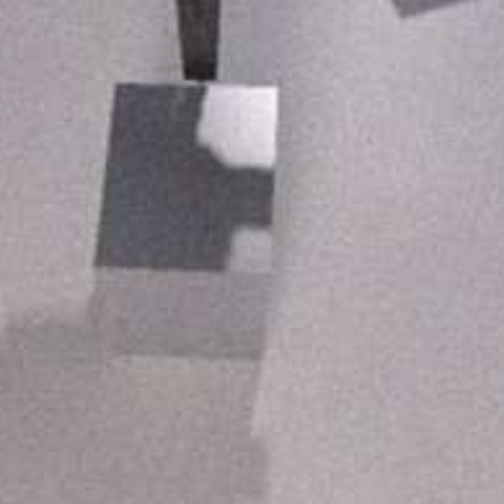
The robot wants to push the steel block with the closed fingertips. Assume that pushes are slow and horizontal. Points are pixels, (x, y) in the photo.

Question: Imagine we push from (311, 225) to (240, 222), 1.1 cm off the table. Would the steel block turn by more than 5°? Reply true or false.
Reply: true
